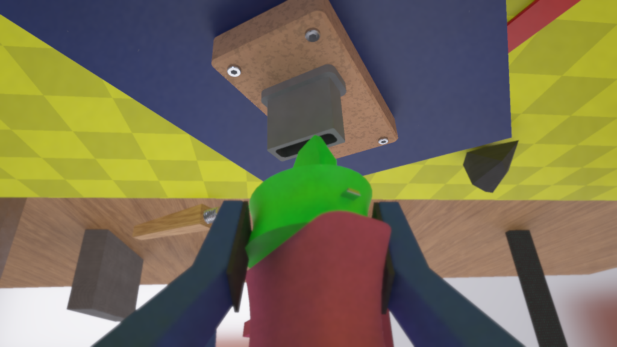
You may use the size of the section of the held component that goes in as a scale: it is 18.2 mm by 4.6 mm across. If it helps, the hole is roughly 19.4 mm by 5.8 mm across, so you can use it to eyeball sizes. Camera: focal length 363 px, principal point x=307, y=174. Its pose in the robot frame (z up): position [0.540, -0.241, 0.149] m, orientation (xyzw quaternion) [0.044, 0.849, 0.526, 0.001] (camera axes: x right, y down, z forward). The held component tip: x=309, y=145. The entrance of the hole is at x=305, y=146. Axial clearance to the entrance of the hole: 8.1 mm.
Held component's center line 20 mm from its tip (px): x=308, y=213
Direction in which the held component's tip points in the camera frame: [0.01, -0.82, 0.58]
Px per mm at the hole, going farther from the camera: 1.7
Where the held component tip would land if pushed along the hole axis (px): x=308, y=119
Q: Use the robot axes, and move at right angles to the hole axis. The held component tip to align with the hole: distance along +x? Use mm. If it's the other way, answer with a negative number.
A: 1.7
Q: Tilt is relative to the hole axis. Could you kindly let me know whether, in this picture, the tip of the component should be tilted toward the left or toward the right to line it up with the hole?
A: The tip should be tilted toward the left.
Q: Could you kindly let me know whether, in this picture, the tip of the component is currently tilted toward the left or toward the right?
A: The tip is tilted toward the right.
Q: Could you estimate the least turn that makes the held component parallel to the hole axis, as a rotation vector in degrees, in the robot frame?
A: [-9, -3, 0]
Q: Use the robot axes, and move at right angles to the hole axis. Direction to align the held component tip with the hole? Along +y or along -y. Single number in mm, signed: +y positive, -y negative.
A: 13.6
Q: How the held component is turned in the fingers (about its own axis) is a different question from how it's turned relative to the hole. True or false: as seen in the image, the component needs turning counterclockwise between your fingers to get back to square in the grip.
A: True
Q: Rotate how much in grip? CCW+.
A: +31°
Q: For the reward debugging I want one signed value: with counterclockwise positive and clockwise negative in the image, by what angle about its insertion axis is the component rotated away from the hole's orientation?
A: 31°
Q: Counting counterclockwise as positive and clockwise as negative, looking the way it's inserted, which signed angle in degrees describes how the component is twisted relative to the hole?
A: 31°
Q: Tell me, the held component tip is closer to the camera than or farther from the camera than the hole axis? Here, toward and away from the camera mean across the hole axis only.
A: Closer
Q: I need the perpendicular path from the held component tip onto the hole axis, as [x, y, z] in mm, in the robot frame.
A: [1.7, 13.6, 0.0]
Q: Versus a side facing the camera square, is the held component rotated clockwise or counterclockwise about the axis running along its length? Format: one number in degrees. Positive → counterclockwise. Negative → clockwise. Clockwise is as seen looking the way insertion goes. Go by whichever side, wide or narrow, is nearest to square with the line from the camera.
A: -31
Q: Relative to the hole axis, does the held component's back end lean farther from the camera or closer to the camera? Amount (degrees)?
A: 9° closer
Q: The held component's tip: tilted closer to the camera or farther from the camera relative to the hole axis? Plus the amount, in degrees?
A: 9° farther
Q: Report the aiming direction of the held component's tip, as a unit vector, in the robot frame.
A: [-0.04, 0.16, -0.99]
